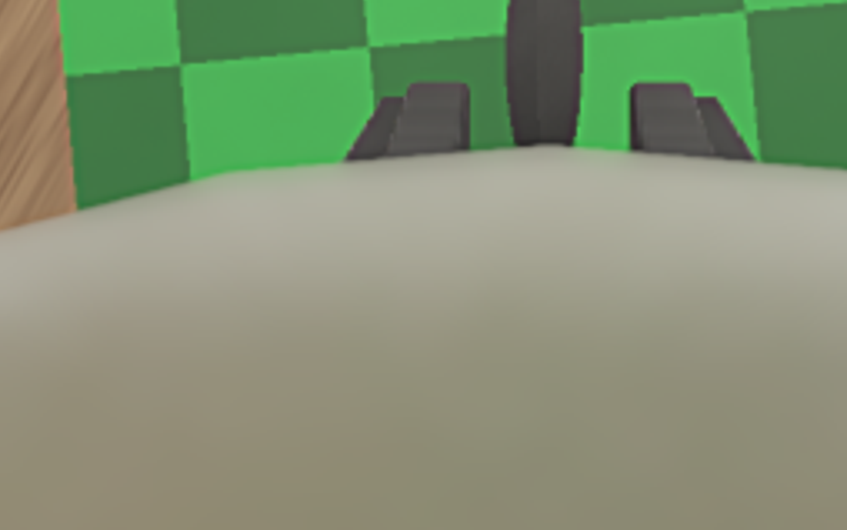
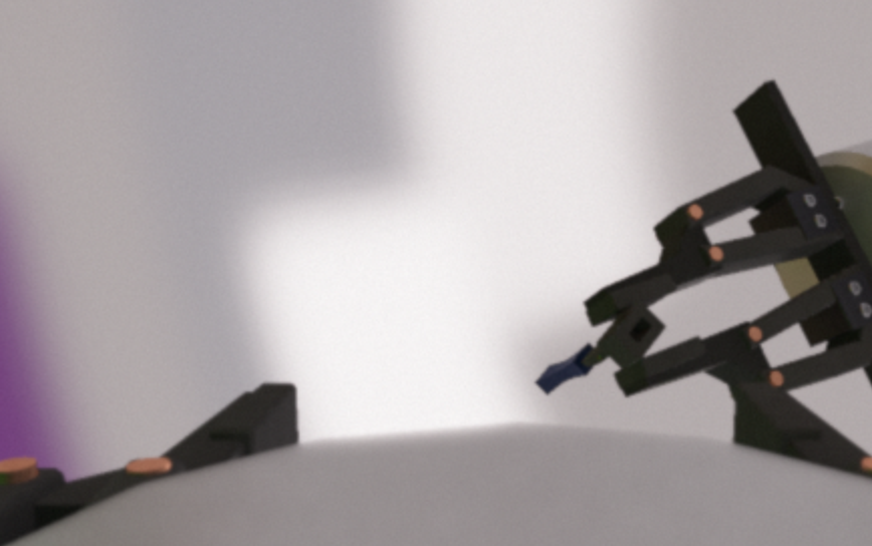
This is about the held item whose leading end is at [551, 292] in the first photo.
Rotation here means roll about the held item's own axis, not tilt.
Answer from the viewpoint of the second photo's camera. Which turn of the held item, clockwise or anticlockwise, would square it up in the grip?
Clockwise
